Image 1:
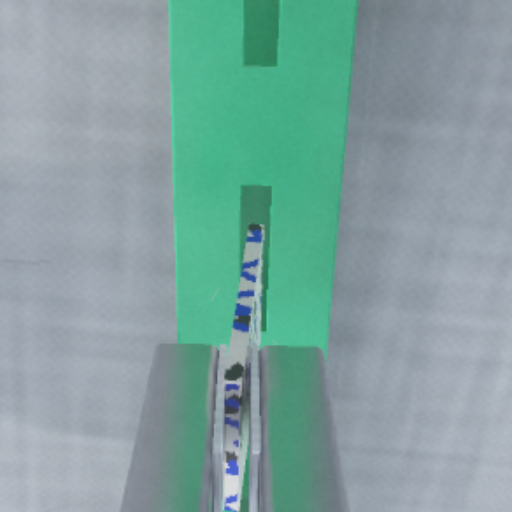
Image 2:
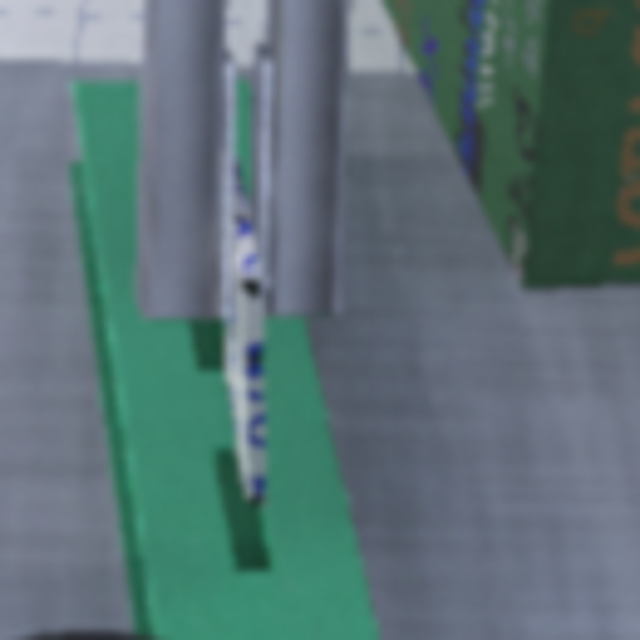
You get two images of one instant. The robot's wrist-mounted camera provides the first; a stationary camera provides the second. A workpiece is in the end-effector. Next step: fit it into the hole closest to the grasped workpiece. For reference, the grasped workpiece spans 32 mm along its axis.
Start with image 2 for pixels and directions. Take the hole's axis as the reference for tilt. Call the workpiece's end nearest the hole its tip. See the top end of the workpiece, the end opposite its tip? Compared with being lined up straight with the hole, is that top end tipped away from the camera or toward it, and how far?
Toward the camera, 6 degrees.
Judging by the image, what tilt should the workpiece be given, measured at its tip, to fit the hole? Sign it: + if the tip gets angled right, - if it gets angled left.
-4°
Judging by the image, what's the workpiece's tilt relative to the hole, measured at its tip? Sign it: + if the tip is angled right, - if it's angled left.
4°
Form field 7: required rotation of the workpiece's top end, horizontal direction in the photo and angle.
Right, 4°
